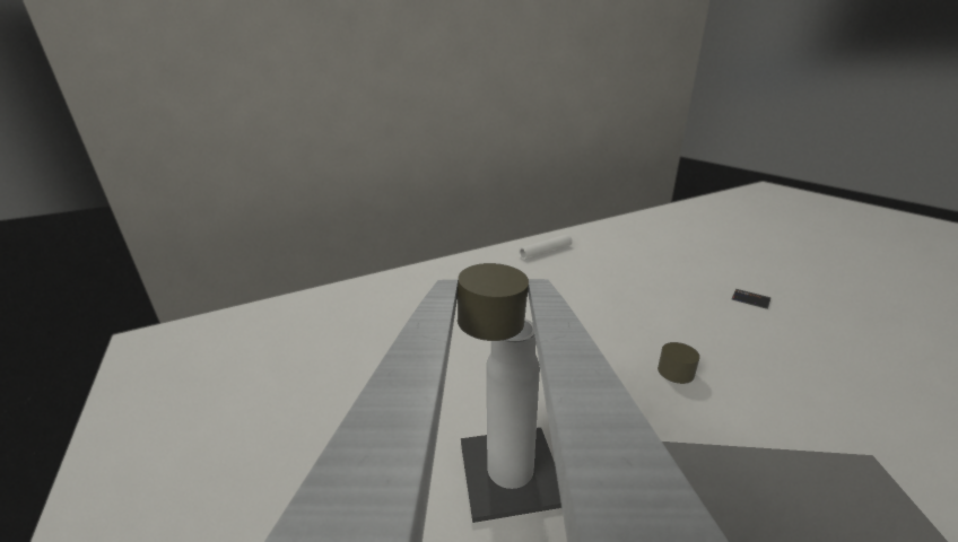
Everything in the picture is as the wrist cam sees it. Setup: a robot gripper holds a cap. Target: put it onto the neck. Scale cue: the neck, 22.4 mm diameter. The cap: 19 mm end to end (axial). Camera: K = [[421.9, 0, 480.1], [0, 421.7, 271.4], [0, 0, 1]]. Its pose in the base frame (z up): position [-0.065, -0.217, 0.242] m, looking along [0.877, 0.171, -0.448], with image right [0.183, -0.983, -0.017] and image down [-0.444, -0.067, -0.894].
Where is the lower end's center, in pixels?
[490, 321]

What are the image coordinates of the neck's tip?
[513, 328]

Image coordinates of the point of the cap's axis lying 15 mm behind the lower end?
[492, 288]

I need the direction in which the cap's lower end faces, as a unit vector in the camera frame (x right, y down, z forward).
[-0.04, 0.89, 0.46]

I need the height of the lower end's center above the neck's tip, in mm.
25 mm

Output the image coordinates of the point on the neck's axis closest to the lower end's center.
[514, 284]

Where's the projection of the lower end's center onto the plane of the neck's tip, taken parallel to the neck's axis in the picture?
[491, 369]

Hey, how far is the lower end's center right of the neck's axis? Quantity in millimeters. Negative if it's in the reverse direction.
-10

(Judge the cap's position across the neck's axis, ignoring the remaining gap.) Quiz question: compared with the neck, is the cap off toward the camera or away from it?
Toward it

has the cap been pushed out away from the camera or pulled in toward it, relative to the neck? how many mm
pulled in toward the camera, 32 mm

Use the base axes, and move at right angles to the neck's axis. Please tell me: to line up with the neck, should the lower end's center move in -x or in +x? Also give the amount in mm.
+x, 33 mm

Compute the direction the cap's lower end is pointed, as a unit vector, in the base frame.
[0.00, 0.06, -1.00]

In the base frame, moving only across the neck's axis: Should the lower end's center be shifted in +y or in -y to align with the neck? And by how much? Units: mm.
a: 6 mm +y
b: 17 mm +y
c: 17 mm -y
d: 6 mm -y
d

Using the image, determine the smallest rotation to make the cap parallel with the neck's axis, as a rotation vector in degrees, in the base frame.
[-3, 0, 0]

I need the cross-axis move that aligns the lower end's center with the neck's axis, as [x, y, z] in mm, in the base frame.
[32.8, -5.9, 0.0]

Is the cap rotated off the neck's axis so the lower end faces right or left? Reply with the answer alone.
Left

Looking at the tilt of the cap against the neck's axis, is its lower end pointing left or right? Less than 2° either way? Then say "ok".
Left

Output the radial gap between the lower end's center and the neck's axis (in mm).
33 mm
